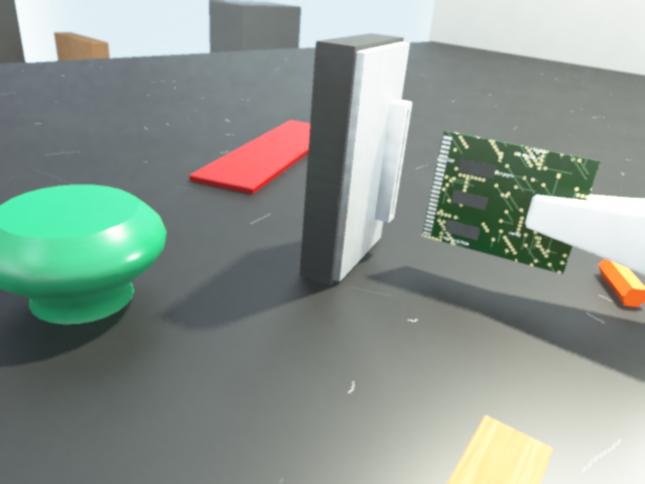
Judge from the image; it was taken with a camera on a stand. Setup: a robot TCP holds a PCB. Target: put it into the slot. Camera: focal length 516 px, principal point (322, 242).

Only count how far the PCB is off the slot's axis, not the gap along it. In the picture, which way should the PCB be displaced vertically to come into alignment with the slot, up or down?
Up
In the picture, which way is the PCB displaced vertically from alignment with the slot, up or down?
Down
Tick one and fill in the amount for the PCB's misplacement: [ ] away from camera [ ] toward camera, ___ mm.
Away from camera, 4.2 mm
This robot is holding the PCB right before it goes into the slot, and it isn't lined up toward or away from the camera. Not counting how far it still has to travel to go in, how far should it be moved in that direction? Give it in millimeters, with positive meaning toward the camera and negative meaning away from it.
+4.2 mm
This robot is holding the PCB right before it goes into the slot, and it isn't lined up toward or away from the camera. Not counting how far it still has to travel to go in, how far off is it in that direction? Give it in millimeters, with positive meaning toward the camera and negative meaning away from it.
-4.2 mm
